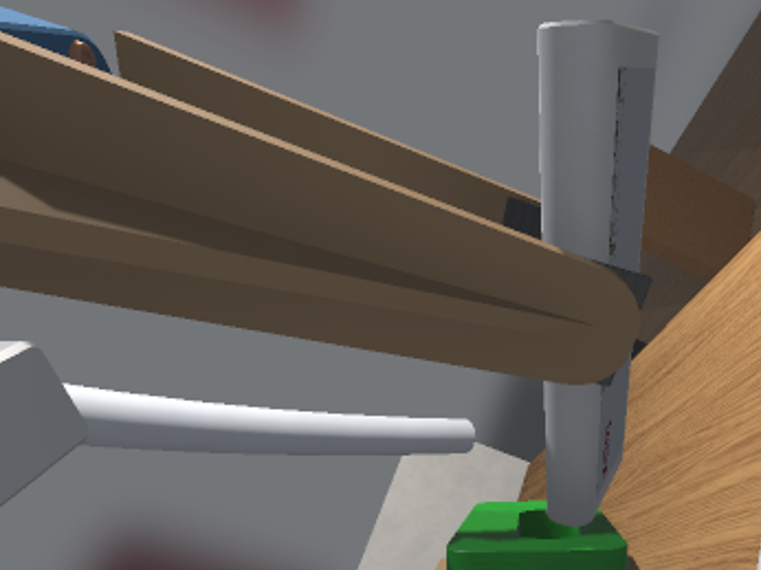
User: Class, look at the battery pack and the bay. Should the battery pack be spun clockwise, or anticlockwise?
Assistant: anticlockwise
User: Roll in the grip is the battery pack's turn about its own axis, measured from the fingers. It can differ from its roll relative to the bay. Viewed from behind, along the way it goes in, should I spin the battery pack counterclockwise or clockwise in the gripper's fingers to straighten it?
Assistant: counterclockwise
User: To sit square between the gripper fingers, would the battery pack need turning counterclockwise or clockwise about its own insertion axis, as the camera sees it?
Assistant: Counterclockwise
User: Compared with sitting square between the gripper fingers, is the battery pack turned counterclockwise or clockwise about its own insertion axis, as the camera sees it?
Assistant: Clockwise
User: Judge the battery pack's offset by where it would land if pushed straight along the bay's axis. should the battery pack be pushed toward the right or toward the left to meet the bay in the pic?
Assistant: toward the left
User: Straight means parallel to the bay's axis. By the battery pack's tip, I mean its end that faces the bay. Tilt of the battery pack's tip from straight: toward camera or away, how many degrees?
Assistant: Away, 31°
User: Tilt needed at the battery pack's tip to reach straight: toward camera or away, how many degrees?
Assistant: Toward, 31°
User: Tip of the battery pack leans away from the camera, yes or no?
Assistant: Yes
